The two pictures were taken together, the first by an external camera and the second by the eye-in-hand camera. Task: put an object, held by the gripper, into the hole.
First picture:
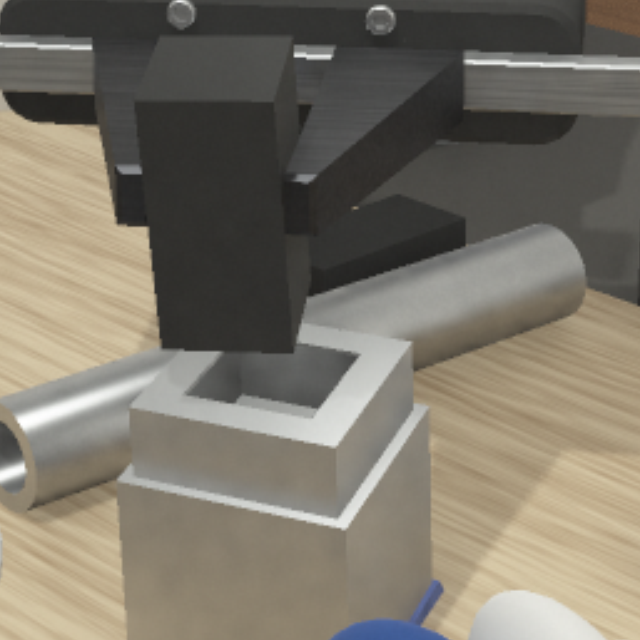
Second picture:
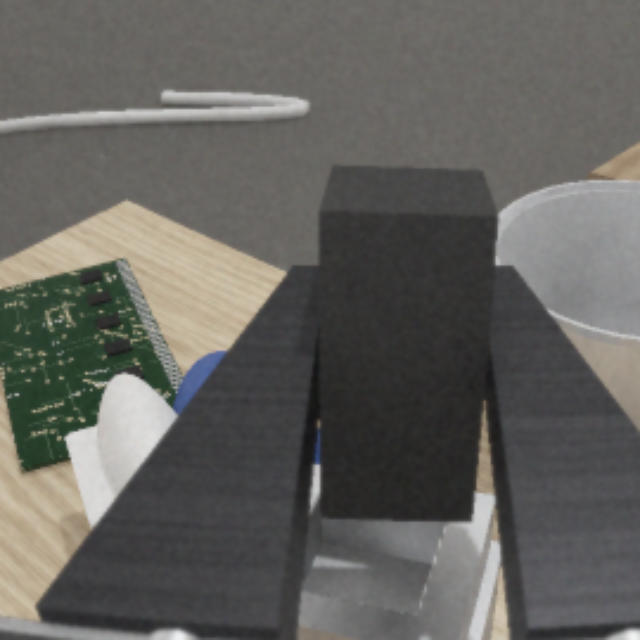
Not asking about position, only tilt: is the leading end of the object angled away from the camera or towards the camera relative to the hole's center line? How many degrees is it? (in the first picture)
away, 5°
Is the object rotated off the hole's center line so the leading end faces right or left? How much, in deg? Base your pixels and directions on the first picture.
right, 2°
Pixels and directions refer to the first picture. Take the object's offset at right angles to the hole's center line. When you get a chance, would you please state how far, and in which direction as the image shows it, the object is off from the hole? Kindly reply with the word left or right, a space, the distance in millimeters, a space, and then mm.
left 5.0 mm
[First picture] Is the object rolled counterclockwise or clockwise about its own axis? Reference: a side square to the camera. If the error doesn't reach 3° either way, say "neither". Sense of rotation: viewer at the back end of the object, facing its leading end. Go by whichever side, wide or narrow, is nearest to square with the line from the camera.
clockwise
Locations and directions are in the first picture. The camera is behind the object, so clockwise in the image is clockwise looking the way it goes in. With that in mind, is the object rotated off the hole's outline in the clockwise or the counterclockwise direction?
It's rotated off in the counterclockwise direction.
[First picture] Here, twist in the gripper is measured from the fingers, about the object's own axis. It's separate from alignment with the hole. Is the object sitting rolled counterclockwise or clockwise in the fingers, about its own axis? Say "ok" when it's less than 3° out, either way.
ok
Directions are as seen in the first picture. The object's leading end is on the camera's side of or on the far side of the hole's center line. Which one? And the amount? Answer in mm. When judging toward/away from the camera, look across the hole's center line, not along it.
camera's side, 2.1 mm
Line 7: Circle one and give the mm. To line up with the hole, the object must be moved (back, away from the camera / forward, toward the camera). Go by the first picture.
Back, away from the camera, 2.1 mm
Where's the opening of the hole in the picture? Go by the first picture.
(273, 373)
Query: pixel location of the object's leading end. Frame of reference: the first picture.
(237, 314)
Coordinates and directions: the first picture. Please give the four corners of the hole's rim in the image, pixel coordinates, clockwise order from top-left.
(238, 333), (358, 354), (310, 417), (186, 393)
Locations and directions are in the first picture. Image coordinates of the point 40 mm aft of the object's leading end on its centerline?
(216, 81)
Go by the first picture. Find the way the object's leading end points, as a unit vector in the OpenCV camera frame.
[0.10, 0.89, 0.44]
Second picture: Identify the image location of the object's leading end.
(396, 477)
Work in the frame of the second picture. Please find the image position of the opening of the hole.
(364, 549)
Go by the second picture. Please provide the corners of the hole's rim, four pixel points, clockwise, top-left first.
(320, 493), (446, 516), (416, 613), (274, 582)
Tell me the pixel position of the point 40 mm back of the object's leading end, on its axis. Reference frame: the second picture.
(407, 206)
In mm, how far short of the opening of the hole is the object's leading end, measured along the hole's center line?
11.7 mm
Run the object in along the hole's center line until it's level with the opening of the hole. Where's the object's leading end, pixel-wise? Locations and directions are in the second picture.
(396, 536)
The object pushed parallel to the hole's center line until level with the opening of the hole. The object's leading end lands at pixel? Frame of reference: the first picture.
(240, 381)
